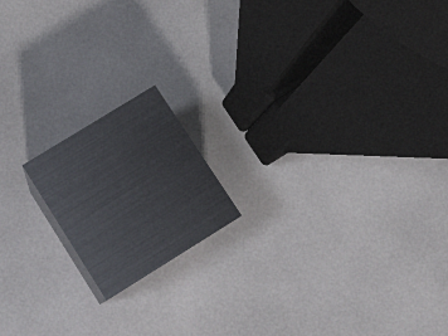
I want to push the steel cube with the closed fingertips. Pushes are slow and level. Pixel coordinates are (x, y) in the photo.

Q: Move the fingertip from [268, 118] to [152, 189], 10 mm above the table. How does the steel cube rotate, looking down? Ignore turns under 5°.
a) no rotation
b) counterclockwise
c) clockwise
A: a

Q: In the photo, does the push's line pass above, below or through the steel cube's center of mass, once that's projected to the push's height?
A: Through it

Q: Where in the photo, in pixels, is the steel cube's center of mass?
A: [125, 203]

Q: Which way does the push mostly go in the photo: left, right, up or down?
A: left
